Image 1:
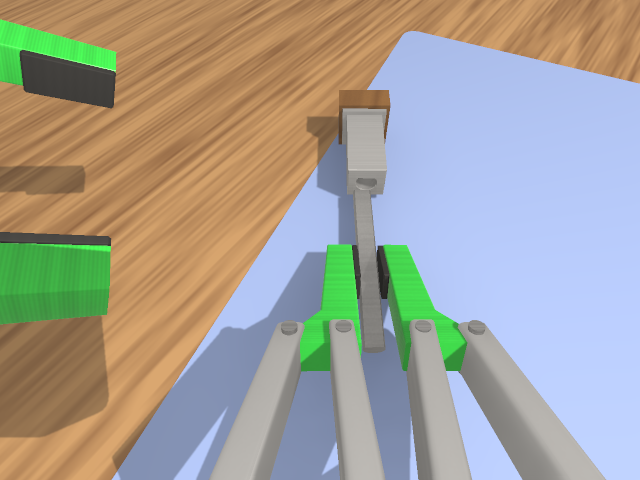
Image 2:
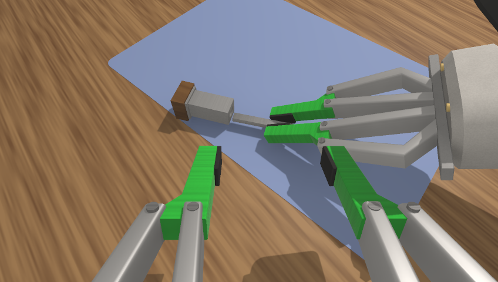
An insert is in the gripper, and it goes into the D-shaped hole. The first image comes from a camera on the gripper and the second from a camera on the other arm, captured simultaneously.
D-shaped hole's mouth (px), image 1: [366, 183]
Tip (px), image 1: [361, 193]
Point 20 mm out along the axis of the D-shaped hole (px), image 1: [368, 219]
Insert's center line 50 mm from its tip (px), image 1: [369, 294]
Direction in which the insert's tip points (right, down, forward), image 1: [-0.02, -0.82, 0.57]
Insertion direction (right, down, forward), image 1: [0.00, -0.84, 0.55]
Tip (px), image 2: [233, 116]
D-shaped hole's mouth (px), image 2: [231, 111]
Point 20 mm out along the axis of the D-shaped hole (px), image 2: [253, 117]
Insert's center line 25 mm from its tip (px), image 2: [261, 122]
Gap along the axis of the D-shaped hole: 2.4 mm
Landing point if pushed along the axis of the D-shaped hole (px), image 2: [230, 116]
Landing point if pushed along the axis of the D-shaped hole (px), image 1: [361, 188]

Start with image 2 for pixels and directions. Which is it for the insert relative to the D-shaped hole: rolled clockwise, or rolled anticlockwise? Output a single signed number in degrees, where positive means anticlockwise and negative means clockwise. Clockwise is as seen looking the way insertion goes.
-1

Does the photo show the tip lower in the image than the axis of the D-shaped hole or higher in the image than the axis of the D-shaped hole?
Lower

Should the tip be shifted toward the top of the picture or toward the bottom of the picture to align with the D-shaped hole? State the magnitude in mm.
Up, 3.8 mm

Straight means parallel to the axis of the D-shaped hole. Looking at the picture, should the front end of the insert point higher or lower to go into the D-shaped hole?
higher

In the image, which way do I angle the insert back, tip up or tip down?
Tip up

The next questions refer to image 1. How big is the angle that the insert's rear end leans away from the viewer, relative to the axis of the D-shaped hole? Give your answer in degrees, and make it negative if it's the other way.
-1
